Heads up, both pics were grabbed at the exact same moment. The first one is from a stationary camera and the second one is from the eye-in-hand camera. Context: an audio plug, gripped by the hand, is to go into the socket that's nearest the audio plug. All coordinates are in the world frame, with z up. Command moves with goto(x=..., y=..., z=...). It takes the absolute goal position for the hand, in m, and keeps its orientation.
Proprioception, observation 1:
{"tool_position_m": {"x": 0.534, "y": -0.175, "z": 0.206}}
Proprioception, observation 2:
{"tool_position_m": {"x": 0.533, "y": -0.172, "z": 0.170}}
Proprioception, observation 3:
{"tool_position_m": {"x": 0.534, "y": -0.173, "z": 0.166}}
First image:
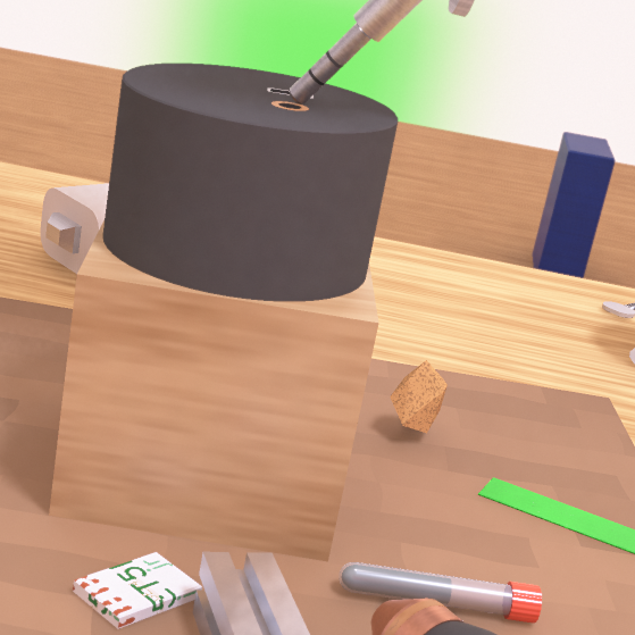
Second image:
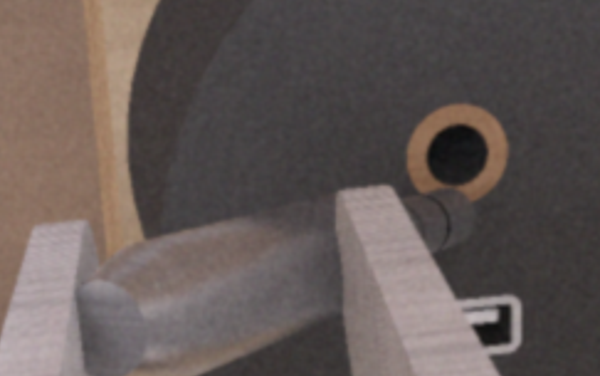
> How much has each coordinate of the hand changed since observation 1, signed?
{"x": 0.000, "y": 0.002, "z": -0.040}
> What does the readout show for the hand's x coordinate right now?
0.534 m
